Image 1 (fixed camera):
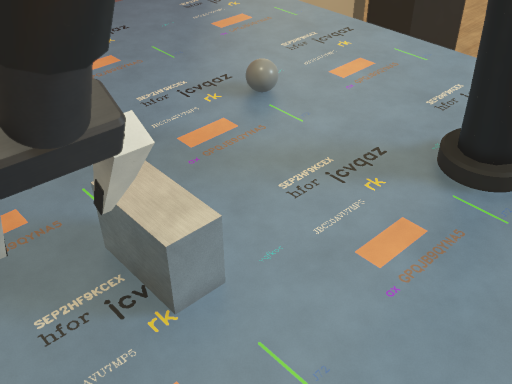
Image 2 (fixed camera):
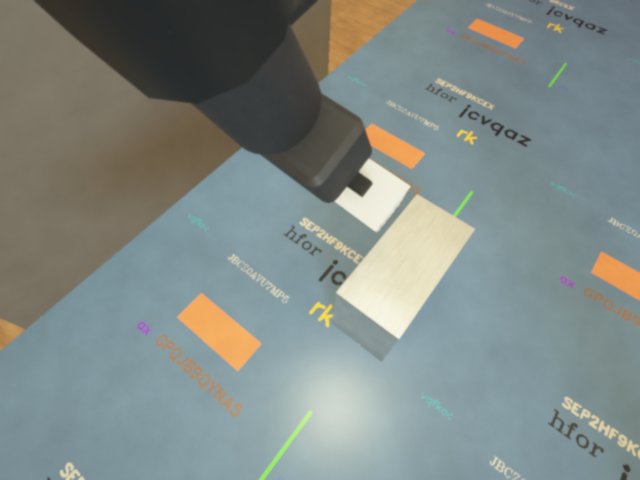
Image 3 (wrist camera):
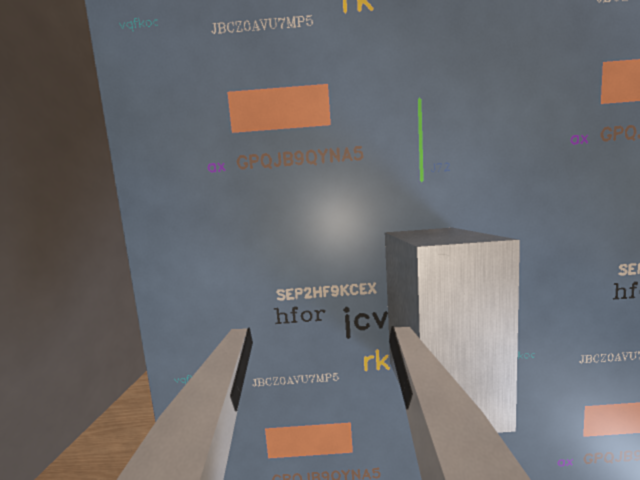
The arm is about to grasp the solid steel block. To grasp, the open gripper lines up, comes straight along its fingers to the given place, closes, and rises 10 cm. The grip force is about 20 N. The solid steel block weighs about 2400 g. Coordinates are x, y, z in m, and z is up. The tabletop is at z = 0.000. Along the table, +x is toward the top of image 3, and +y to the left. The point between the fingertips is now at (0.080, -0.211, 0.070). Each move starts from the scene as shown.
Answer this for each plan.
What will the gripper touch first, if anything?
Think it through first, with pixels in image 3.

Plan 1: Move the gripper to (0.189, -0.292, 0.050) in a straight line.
Path of the gripper's tip: (320, 334) to (488, 102)
Height above the table: 0.070 m to 0.050 m
After 0.019 m, a finger hits the solid steel block at (419, 306).
Answer: The solid steel block

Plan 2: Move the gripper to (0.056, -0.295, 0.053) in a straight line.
Path of the gripper's tip: (320, 334) to (477, 361)
Height above the table: 0.070 m to 0.053 m
After 0.015 m, a finger hits the solid steel block at (420, 345).
Answer: The solid steel block

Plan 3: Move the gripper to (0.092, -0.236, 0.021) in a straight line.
Path of the gripper's tip: (320, 334) to (360, 280)
Height above the table: 0.070 m to 0.021 m
After 0.013 m, a finger hits the solid steel block at (420, 343).
Answer: The solid steel block
